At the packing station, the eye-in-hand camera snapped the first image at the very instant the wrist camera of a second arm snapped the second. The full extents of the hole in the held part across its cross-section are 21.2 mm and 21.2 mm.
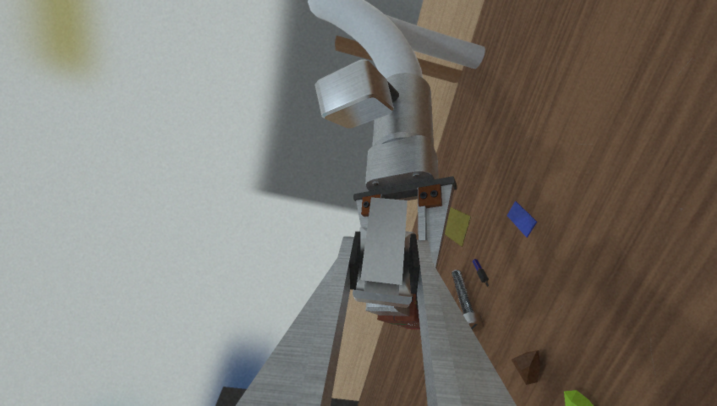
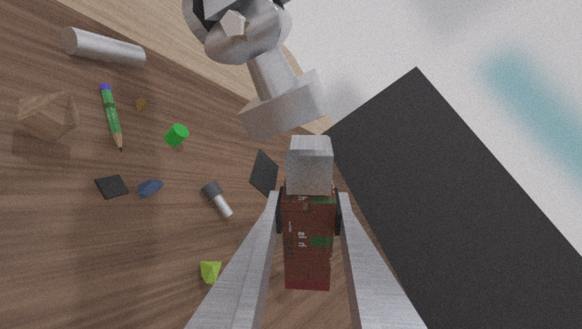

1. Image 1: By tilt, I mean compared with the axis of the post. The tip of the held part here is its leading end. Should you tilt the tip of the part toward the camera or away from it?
toward

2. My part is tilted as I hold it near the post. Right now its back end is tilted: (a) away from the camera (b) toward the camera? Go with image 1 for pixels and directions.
b

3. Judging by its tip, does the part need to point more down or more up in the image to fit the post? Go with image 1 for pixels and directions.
up

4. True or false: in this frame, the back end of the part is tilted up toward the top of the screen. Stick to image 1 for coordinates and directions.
True

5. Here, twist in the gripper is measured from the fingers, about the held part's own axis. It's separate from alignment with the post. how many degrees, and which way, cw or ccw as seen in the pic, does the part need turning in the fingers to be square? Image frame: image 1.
3° ccw

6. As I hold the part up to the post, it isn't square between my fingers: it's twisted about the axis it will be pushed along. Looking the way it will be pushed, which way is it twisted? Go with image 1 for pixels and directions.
Clockwise

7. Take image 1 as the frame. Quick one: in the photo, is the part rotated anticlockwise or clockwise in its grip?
It's rotated clockwise in its grip.

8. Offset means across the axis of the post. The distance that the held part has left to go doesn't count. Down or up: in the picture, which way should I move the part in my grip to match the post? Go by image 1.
down

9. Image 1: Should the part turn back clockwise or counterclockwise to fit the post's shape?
counterclockwise

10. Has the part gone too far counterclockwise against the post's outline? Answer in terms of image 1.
No

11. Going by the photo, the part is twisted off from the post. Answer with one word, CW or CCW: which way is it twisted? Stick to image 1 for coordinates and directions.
CW

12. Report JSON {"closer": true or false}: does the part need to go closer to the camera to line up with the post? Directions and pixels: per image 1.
{"closer": false}

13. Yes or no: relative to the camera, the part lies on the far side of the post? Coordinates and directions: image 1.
No
